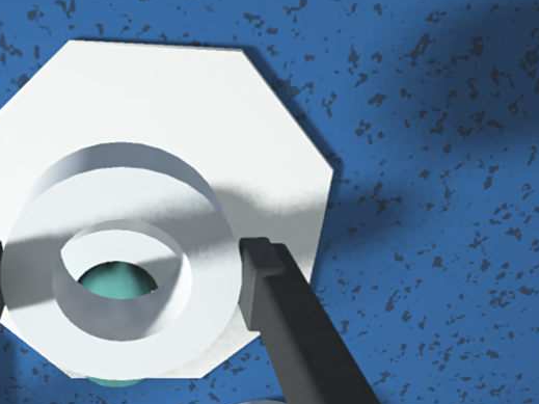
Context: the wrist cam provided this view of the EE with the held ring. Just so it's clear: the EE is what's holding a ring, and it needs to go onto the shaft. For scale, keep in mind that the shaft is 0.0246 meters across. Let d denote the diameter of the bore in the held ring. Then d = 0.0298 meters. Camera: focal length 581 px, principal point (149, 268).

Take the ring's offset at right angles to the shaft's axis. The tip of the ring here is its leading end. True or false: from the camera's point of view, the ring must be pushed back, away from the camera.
True
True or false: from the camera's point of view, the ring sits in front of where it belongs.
True
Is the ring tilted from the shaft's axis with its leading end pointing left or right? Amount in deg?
1 degree right
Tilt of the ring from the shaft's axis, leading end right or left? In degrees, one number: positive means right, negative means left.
+1
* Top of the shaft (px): (118, 358)
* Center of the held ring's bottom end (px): (121, 246)
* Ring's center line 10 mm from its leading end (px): (122, 264)
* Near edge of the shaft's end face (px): (116, 328)
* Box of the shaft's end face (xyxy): [82, 328, 154, 386]
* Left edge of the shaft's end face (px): (82, 360)
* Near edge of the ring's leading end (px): (116, 141)
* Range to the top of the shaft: 16.8 cm
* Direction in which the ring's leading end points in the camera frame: [-0.05, -0.46, 0.89]
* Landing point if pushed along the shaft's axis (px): (121, 233)
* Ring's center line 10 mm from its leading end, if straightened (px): (123, 265)
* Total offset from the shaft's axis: 39.0 mm
